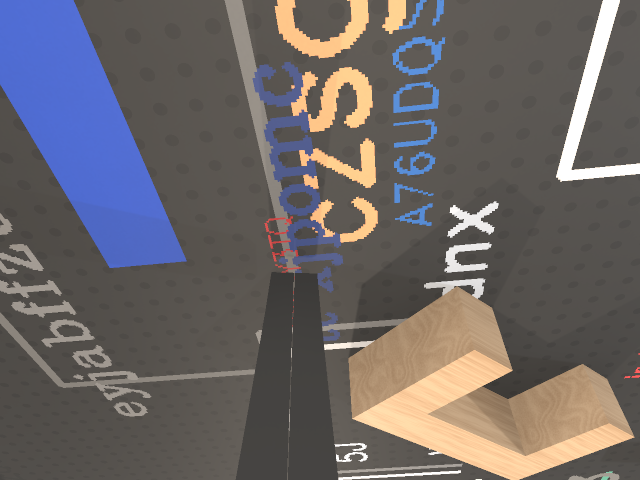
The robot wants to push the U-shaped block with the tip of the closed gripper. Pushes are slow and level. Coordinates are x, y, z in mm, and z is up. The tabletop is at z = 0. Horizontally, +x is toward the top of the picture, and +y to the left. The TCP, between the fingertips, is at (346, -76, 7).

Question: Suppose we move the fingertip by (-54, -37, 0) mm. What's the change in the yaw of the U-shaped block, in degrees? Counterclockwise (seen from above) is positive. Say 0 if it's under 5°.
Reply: 14
